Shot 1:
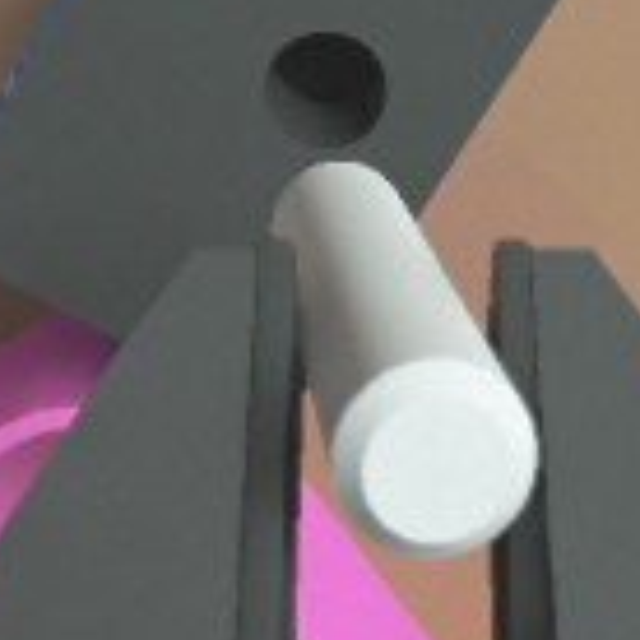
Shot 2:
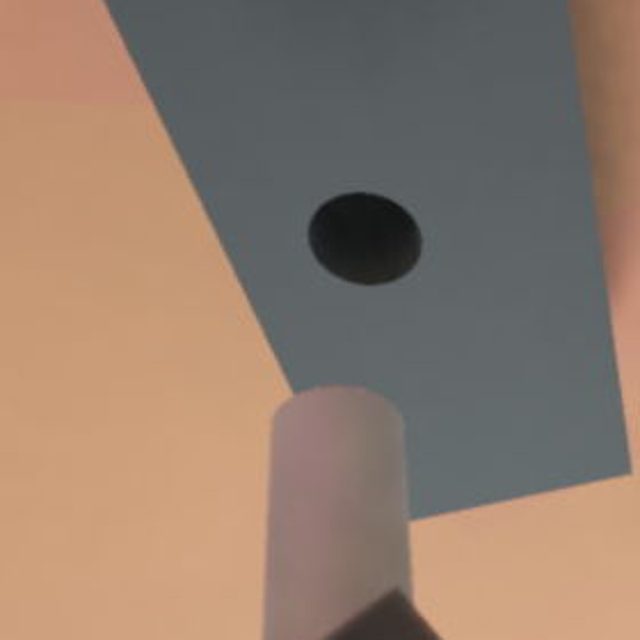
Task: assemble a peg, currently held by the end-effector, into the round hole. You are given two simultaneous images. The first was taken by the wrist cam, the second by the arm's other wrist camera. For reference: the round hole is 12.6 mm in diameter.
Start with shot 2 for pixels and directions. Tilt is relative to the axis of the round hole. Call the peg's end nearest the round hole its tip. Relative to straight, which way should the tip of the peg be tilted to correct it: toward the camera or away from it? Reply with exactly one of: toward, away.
away
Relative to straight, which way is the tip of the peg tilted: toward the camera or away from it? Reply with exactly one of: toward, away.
toward
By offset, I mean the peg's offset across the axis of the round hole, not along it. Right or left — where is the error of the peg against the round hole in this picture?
Left
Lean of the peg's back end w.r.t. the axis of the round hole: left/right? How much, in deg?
Right, 2 degrees
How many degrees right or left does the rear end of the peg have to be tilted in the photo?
2° left.
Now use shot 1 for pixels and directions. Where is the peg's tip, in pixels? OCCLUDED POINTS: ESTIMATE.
[337, 222]
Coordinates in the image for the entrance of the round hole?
[326, 91]
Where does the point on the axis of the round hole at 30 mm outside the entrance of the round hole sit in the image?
[320, 199]
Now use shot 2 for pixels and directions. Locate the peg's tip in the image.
[338, 413]
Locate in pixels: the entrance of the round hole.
[366, 240]
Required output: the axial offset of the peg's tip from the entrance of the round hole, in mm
31 mm
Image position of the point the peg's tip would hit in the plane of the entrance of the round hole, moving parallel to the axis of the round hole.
[346, 238]
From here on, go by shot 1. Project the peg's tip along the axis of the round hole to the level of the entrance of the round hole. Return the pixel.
[340, 105]
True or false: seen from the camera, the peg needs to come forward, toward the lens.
True
